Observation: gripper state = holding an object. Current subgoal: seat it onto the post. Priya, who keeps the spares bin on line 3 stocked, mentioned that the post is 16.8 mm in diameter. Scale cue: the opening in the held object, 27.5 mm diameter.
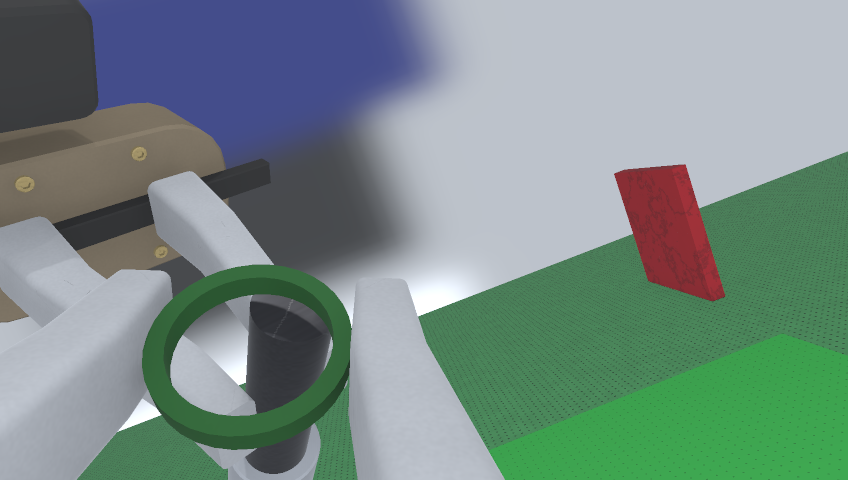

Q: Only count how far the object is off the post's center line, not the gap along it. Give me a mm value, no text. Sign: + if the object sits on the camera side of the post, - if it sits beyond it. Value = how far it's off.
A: 13.7
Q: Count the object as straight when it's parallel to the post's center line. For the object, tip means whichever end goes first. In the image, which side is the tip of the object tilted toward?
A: Right
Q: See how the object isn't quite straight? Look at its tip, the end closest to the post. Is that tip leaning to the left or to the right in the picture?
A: Right
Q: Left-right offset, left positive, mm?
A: 6.2 mm
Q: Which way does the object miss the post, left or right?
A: left
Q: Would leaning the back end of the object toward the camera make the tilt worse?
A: Yes
